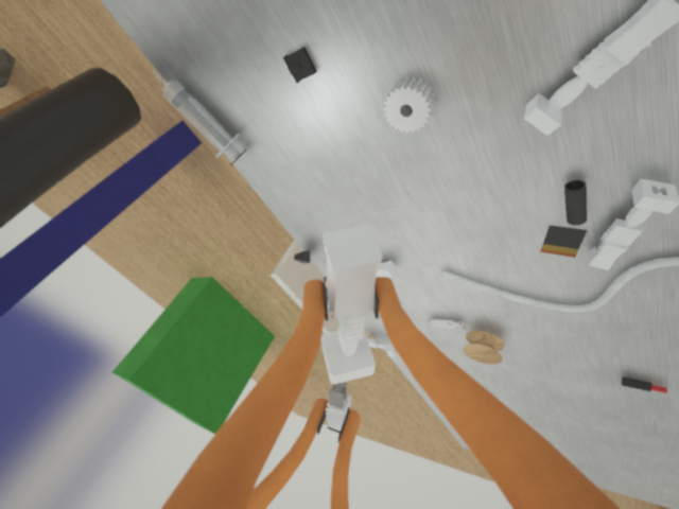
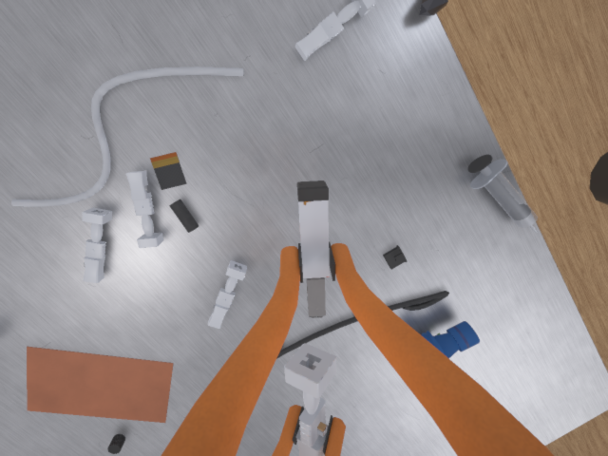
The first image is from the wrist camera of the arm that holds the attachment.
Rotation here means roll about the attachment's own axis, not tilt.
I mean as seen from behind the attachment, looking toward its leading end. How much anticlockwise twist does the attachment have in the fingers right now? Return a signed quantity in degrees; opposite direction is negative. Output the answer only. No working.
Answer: 11.7

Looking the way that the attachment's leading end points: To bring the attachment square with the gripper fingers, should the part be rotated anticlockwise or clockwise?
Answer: Clockwise

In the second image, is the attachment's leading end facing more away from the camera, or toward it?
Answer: Toward
